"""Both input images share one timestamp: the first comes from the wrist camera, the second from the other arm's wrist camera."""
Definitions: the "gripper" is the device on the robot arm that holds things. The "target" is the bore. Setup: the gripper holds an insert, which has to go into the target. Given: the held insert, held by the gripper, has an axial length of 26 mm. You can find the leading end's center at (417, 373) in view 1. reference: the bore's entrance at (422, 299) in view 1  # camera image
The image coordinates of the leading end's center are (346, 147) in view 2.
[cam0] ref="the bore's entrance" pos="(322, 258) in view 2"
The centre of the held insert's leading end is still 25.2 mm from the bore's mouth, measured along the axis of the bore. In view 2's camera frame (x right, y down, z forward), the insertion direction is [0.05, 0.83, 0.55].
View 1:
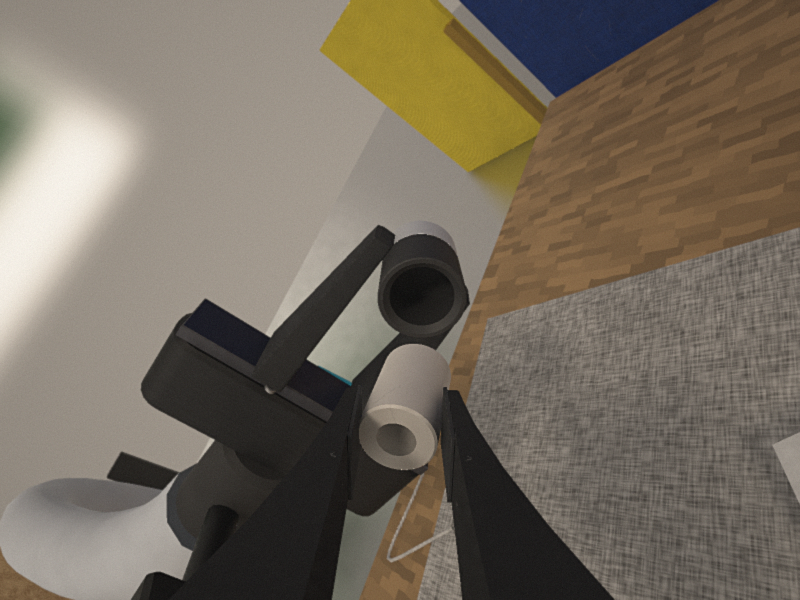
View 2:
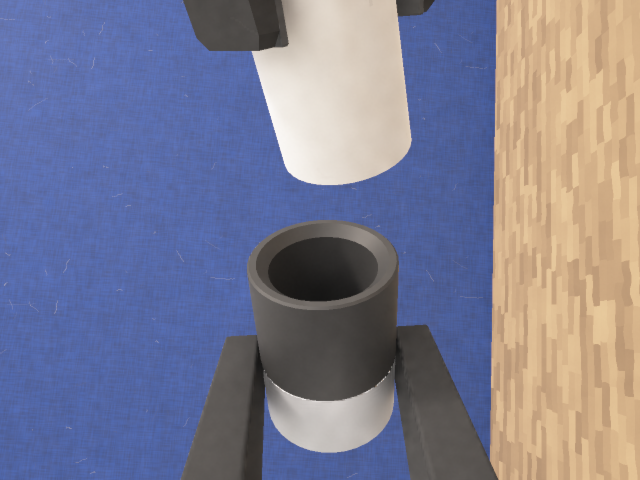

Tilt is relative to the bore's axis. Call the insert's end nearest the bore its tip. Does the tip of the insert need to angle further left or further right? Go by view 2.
Further left
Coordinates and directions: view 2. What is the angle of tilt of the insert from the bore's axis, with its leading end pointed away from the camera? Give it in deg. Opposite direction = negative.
6
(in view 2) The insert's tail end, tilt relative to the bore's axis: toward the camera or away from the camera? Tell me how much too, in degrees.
Toward, 6°
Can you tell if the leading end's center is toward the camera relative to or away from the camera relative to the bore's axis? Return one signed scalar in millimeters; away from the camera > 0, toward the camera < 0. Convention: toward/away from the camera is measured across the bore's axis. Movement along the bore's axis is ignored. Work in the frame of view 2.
-8.6
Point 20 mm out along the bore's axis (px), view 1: (423, 332)
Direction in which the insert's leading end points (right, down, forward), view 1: [0.21, -0.42, 0.88]
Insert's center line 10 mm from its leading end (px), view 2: (333, 81)
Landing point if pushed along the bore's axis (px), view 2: (350, 286)
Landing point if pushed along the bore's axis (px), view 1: (416, 327)
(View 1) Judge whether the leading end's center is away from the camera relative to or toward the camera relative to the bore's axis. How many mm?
Away, 9.5 mm
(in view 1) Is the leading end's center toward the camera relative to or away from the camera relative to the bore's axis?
Away
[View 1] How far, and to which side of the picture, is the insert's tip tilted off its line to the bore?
11° to the right
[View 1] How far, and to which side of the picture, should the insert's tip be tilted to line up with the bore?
11° to the left
